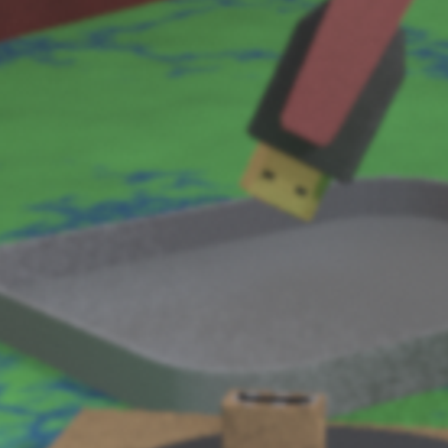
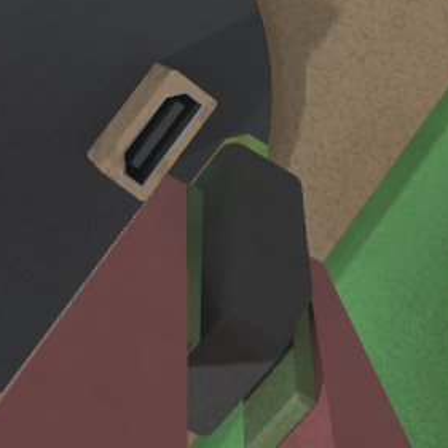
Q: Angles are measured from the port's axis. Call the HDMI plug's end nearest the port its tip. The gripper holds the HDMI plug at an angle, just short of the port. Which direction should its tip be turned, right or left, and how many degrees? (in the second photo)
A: Left, 12.7 degrees

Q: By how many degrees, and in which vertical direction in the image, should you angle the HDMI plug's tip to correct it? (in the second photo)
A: 22.6° down

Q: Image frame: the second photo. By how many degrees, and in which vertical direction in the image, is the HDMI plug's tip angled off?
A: 22.6° up

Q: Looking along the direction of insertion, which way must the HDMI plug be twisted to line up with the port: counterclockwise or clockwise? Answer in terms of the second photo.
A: clockwise

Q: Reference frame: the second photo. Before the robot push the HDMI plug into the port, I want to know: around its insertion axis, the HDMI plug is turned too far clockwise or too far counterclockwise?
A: Too far counterclockwise

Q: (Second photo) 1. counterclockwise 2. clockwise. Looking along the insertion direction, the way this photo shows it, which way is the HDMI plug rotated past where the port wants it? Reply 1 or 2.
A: 1
